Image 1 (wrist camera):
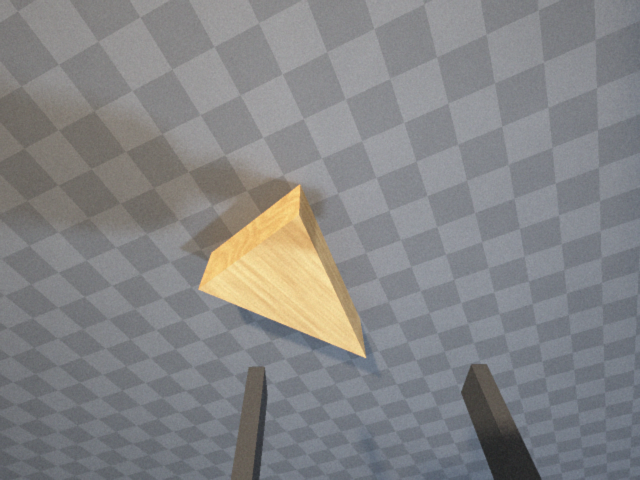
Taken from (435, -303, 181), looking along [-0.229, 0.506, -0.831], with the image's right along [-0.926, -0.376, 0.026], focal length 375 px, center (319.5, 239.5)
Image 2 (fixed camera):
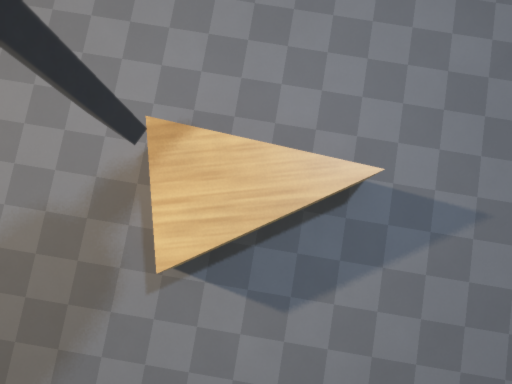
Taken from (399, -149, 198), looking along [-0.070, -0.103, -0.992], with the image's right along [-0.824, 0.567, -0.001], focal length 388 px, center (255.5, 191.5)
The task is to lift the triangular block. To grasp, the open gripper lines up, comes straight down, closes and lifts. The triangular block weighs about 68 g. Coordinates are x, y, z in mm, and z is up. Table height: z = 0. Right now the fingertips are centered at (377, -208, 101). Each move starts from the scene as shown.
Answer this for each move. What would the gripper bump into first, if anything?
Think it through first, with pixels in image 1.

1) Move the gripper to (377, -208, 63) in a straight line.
Path of the gripper's tip: (366, 378) to (355, 301)
Height above the table: 101 mm to 63 mm
Nothing is in the way.
Answer: Nothing

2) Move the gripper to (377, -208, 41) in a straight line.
Path of the gripper's tip: (366, 378) to (350, 268)
Height above the table: 101 mm to 41 mm
Nothing is in the way.
Answer: Nothing
